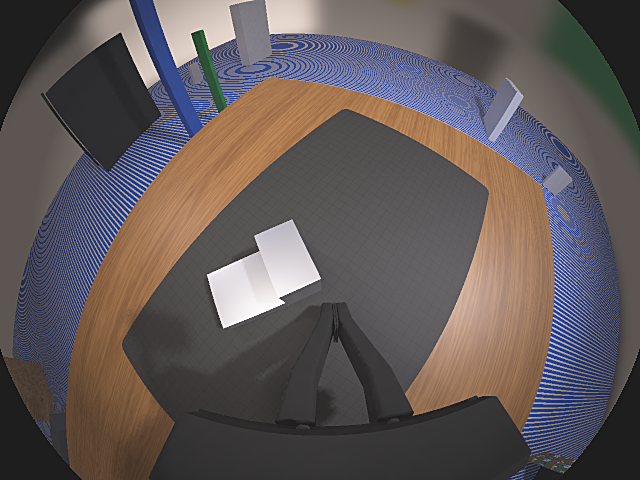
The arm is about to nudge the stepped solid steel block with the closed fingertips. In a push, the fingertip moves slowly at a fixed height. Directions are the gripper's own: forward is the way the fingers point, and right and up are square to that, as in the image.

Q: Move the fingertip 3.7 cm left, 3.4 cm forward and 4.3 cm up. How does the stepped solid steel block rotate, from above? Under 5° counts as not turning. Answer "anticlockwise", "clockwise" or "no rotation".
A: anticlockwise
